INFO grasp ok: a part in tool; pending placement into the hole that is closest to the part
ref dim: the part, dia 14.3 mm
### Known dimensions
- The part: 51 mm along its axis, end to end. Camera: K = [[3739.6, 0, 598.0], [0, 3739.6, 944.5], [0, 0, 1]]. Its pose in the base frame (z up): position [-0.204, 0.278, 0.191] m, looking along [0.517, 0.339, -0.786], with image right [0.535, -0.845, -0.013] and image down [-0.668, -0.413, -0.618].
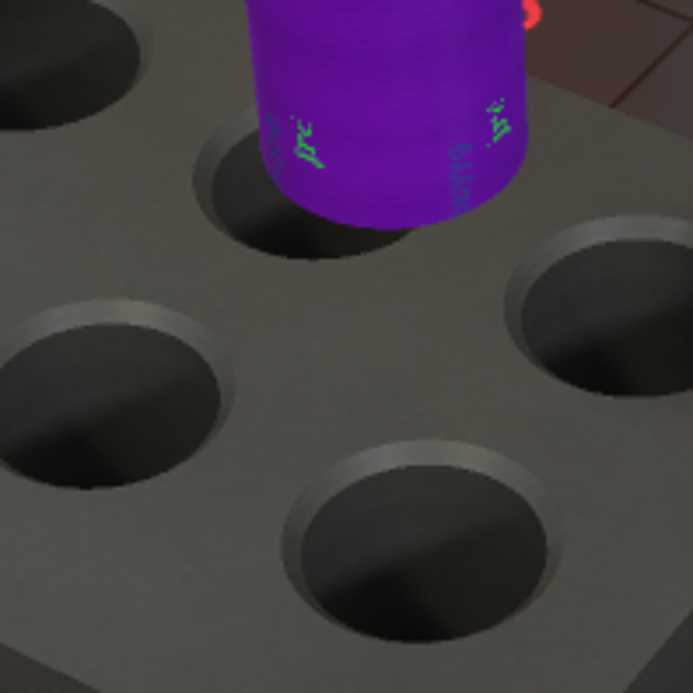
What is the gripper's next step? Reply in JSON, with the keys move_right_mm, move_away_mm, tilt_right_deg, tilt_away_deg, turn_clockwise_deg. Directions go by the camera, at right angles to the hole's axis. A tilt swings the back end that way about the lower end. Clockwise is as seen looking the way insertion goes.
{"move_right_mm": 0.0, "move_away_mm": -0.1, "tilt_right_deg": 0, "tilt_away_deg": 0, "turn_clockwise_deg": 0}
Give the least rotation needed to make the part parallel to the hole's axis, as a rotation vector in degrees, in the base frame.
[0, 0, 0]
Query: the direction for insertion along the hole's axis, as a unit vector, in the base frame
[0.00, 0.00, -1.00]
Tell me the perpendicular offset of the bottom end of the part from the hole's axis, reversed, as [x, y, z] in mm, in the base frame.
[-0.1, -0.1, 0.0]
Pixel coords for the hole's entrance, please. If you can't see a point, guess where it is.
(423, 539)
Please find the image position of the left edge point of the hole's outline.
(299, 547)
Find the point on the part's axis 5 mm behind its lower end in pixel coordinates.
(390, 71)
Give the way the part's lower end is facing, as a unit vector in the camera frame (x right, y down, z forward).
[0.01, 0.62, 0.79]
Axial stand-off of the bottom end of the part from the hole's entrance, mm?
29.9 mm
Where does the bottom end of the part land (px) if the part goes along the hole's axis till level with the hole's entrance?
(423, 537)
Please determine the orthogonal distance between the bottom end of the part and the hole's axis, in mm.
0.1 mm
